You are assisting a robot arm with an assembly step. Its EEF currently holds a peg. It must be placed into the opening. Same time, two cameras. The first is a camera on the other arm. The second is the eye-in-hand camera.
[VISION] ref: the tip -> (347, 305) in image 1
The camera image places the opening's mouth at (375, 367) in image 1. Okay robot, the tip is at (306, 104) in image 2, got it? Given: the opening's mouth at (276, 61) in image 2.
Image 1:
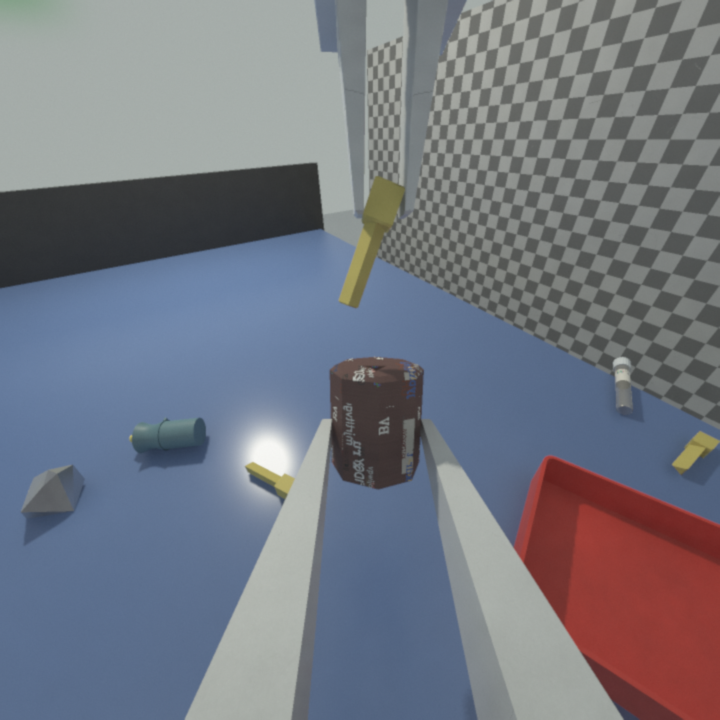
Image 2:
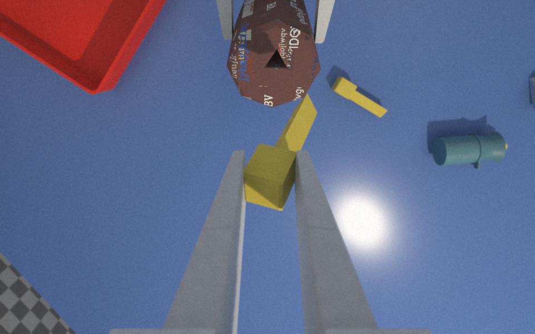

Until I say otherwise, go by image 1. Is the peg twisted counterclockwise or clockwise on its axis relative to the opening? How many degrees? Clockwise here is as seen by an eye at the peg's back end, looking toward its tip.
2 degrees counterclockwise
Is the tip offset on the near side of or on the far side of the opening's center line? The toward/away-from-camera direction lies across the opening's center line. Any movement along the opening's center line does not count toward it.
Far side
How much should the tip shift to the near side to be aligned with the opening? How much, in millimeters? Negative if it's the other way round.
4.6
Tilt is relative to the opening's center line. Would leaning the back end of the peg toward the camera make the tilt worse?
No
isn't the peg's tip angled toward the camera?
yes
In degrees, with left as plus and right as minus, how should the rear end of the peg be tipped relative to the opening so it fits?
+20°
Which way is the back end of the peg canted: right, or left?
It's canted right.
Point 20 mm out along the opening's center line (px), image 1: (376, 324)
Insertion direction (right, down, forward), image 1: [0.00, 0.97, 0.22]
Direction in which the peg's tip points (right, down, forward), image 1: [-0.34, 0.92, 0.18]
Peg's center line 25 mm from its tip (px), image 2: (288, 140)
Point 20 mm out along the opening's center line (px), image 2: (276, 83)
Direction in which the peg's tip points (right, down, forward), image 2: [0.34, -0.65, 0.68]
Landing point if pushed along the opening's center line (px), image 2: (302, 71)
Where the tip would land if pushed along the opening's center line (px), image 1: (348, 364)
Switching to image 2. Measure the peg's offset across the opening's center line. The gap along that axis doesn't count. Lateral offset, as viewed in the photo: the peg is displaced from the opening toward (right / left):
Right
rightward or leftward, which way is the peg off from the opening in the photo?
rightward
